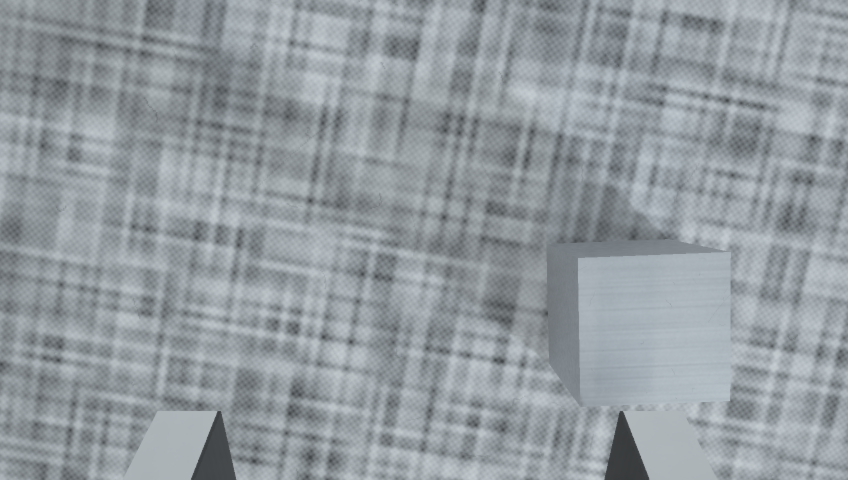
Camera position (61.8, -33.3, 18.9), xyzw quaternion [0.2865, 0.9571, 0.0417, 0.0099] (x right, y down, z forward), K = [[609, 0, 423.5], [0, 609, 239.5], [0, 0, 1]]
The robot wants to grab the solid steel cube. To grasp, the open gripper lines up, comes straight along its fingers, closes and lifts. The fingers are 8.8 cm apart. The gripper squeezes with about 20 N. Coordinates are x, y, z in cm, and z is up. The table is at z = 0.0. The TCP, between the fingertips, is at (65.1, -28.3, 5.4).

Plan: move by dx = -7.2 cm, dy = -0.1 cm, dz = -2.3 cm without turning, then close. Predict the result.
It's held firmly, and lifts cleanly.

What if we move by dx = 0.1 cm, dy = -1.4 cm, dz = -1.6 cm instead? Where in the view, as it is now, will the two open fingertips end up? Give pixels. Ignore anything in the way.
(213, 377) and (559, 377)

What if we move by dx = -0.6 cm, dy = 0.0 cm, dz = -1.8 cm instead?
(269, 404) and (607, 404)

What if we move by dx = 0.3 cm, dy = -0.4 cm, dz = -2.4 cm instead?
(239, 404) and (566, 404)

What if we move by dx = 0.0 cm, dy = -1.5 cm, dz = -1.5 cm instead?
(213, 372) and (562, 372)
